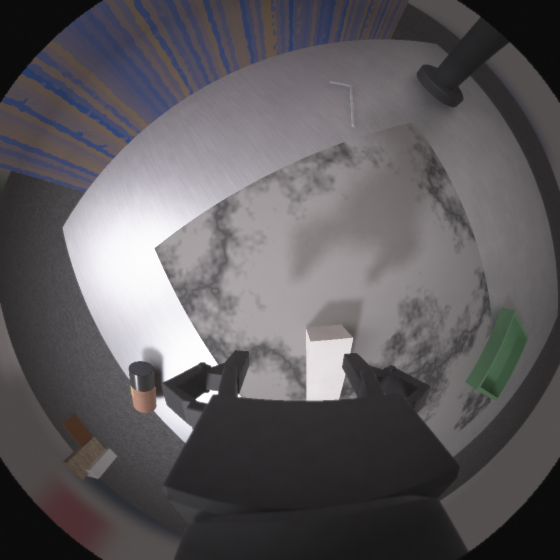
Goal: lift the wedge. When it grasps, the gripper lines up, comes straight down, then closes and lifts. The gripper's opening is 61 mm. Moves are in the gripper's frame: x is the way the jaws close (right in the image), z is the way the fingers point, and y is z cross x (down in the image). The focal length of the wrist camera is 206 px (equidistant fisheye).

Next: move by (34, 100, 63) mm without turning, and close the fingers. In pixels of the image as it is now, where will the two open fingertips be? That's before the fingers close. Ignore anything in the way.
(291, 412) and (344, 410)

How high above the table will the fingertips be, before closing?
10 mm

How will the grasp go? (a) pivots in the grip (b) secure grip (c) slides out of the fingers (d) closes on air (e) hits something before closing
d
